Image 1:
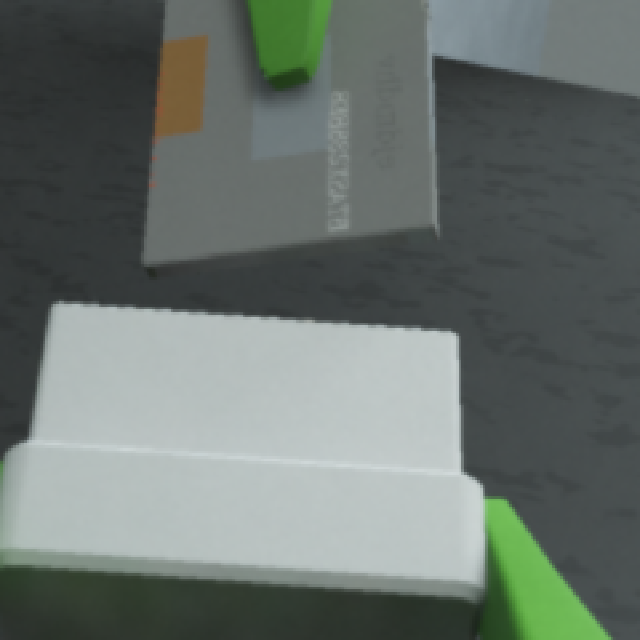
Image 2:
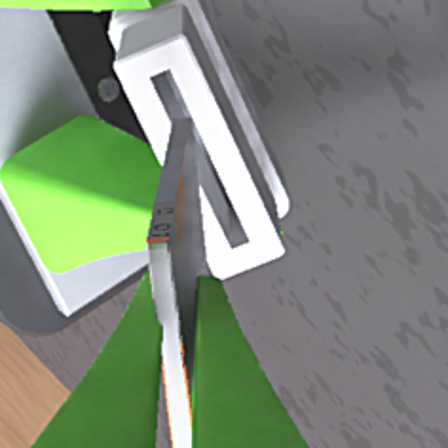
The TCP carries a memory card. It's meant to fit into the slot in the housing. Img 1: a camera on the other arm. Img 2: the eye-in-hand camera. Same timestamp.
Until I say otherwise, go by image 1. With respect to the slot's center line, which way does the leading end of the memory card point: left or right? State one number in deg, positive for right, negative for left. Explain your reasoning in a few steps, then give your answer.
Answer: Leading end at (288, 253)
10 mm back along its center line: (291, 160)
If it were straight, that would be at (293, 165)
The difference has a component of 2.3 px left
At about 11.93 px/mm, that's 2.3 / 11.93 = 0.2 mm
Its tail end leans asin(0.2 / 10) = 1° that way, so its leading end points right
Answer: 1
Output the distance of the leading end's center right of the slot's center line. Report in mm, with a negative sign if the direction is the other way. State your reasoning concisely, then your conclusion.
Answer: Leading end at (288, 253), slot at (251, 352)
Gap along the axis ≈ 8.8 mm
Pushed straight in, it lands at (284, 338)
Its miss has a component of 31.9 px right
Scale that way ≈ 12.9 px/mm
Offset = 31.9 / 12.9 = 2.5 mm
Answer: 2.5
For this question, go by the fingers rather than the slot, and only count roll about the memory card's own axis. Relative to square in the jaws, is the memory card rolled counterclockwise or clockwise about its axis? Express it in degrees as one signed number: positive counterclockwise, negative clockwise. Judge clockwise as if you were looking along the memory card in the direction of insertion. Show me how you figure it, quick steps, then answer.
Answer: Across its leading end, its midline runs from (145, 273) to (436, 234)
Square in the fingers, that would run from (155, 288) to (429, 217)
So it's rolled about 10° counterclockwise
Answer: 10
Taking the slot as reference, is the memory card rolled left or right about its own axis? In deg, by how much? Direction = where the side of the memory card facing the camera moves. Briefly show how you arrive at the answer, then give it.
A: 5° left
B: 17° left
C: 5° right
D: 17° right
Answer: Across its leading end, its midline runs from (145, 273) to (436, 234)
Matched to the slot, that would run from (139, 245) to (437, 262)
So it's rolled about 17° left
Answer: B
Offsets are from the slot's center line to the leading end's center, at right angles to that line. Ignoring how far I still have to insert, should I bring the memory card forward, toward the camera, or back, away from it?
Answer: I should bring it back.
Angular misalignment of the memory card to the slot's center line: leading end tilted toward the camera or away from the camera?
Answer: Away
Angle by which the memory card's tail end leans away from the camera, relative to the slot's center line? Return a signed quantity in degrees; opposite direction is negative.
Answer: -3
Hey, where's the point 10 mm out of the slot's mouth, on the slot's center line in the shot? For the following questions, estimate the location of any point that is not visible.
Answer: (257, 256)
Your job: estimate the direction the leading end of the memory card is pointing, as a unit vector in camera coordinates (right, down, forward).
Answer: [-0.03, 0.77, -0.64]
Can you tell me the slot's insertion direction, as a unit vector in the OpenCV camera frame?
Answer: [-0.05, 0.73, -0.68]
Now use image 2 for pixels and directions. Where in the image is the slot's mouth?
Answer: (201, 161)
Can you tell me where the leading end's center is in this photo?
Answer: (193, 214)
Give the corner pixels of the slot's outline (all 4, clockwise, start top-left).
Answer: (148, 77), (169, 68), (251, 242), (230, 250)
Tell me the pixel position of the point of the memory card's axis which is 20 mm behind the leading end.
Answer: (181, 296)
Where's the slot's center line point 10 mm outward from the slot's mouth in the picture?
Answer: (201, 194)
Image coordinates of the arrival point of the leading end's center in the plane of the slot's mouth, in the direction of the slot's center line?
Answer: (194, 184)
